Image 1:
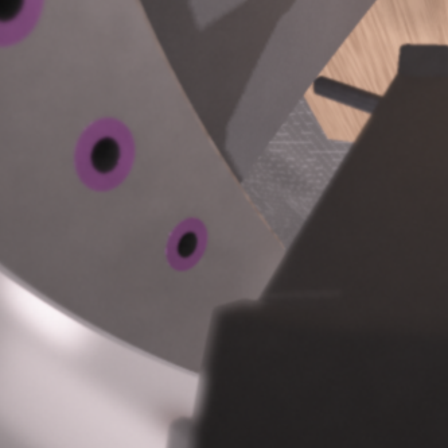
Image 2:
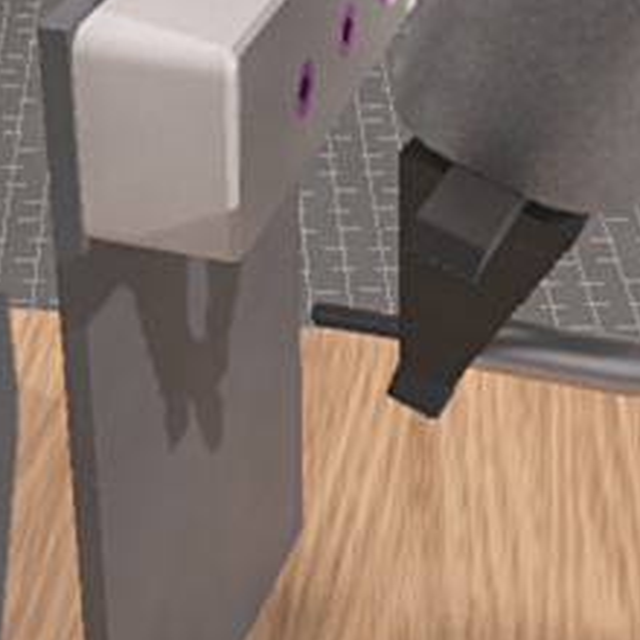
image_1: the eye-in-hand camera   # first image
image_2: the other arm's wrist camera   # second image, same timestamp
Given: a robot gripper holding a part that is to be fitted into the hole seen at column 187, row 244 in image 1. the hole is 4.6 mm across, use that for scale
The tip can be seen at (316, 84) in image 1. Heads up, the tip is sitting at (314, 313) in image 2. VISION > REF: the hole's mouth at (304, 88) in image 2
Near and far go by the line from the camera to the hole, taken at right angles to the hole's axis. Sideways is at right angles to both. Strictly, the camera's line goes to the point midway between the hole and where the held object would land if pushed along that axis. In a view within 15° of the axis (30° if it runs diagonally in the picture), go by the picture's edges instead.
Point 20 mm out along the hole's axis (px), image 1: (294, 300)
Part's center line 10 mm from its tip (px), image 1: (360, 99)
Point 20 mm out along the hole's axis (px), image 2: (431, 107)
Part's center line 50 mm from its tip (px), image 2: (620, 365)
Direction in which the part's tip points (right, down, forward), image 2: [-0.90, -0.11, 0.42]
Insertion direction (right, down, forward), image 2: [-0.94, -0.14, 0.32]
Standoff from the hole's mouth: 1.8 mm
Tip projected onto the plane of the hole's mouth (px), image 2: (303, 311)
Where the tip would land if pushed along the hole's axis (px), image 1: (309, 82)

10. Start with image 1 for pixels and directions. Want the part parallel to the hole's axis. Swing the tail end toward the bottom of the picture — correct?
No

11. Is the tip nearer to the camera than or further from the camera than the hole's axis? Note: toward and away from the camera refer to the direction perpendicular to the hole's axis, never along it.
Further

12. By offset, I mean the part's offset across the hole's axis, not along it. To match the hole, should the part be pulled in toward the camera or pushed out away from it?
Pulled in
